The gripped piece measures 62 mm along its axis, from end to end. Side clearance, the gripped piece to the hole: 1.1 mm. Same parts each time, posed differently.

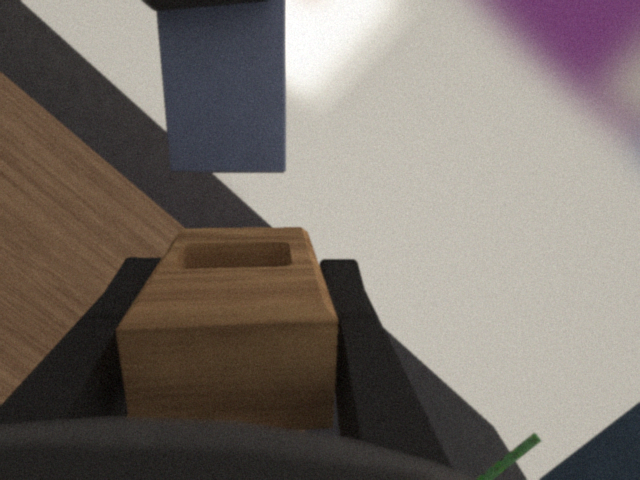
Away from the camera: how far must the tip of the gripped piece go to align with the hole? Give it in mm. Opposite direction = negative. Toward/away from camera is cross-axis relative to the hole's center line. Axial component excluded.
0.0
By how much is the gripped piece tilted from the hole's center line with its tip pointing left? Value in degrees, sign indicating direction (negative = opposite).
0.0
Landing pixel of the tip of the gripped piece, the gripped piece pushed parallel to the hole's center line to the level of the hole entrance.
[235, 254]

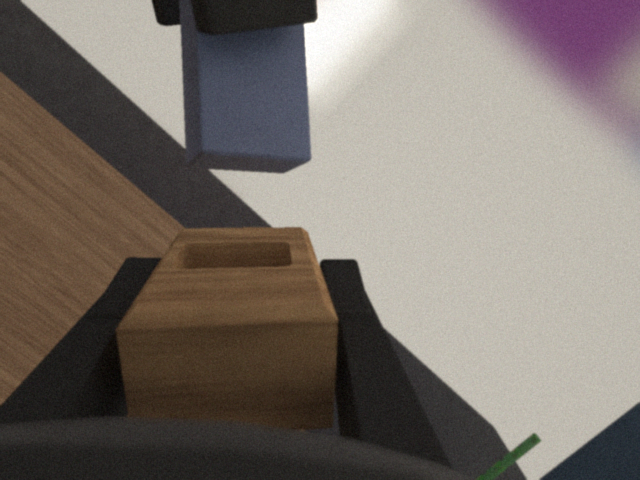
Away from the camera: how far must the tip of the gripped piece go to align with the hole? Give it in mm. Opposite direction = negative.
2.8
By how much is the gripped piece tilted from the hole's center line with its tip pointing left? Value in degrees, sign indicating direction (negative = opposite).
-0.6
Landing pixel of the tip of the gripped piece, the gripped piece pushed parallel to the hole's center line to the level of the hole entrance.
[251, 258]

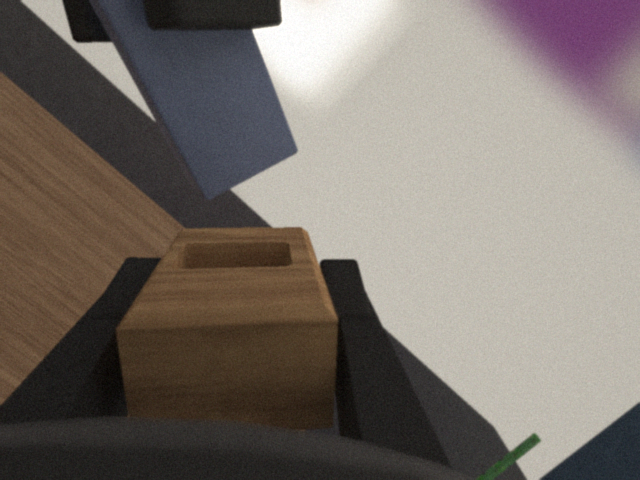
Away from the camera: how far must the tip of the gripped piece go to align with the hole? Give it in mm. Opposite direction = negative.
-2.7
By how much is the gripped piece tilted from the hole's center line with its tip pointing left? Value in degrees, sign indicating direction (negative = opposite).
-22.3
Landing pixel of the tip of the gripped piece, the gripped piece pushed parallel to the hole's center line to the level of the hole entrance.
[246, 248]
